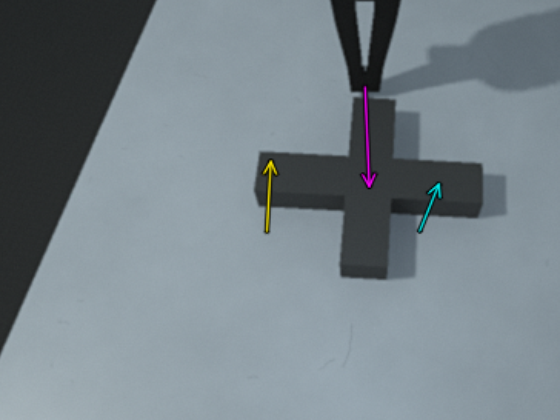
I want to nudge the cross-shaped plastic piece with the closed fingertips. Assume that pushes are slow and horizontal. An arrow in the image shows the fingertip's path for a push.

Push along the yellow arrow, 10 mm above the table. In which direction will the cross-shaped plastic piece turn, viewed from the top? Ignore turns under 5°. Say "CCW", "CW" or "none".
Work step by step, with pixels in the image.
The push goes from (266, 231) to (270, 161).
In the image, it goes mostly up.
The center of mass is at (369, 185).
The push's line passes left of the center of mass.
Pushing up, left of the center of mass, turns it clockwise.
Answer: CW
